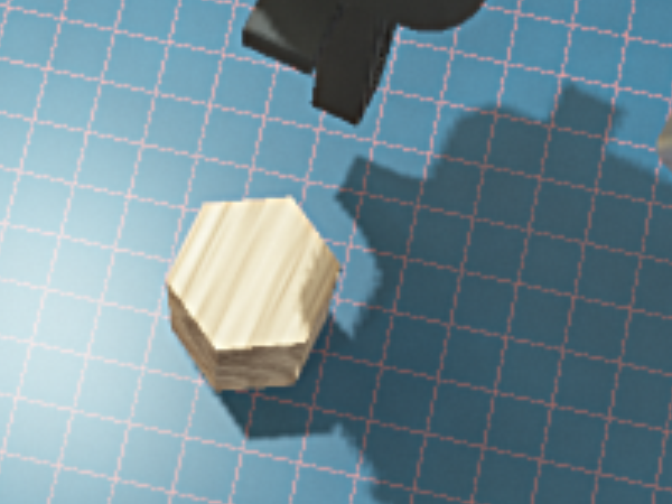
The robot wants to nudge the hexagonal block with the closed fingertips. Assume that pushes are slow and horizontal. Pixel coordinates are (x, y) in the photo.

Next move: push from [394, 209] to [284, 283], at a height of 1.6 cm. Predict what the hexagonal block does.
It slides along with almost no turn.
